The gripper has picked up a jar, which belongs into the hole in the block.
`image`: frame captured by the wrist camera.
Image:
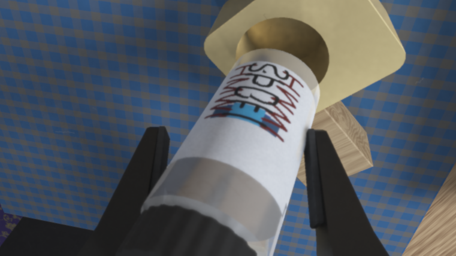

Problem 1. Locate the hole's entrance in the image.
[281, 60]
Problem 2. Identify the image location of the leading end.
[274, 85]
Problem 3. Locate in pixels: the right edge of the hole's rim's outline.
[328, 66]
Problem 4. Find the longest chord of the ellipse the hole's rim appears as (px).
93
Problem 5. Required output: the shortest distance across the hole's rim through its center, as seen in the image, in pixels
80
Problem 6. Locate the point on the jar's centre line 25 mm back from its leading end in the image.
[256, 124]
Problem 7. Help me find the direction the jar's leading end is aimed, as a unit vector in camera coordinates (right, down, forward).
[0.35, -0.58, 0.74]
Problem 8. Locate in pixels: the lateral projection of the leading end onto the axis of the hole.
[279, 77]
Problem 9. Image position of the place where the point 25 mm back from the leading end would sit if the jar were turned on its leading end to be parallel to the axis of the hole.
[269, 123]
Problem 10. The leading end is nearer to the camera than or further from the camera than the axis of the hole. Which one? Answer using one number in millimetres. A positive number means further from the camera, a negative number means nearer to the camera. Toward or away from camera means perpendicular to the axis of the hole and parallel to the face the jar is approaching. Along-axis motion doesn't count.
4.1
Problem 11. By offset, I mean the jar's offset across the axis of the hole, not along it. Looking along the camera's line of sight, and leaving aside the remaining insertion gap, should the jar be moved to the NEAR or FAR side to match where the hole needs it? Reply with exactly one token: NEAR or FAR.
NEAR
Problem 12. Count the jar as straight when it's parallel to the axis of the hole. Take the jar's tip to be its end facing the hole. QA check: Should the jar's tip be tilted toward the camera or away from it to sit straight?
The tip should be tilted 4.9° away from the camera.
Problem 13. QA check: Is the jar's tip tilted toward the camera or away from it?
The tip is tilted 4.9° toward the camera.
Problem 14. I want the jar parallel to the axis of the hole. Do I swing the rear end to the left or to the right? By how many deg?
10.9° right
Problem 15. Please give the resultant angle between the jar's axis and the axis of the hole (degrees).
11.9
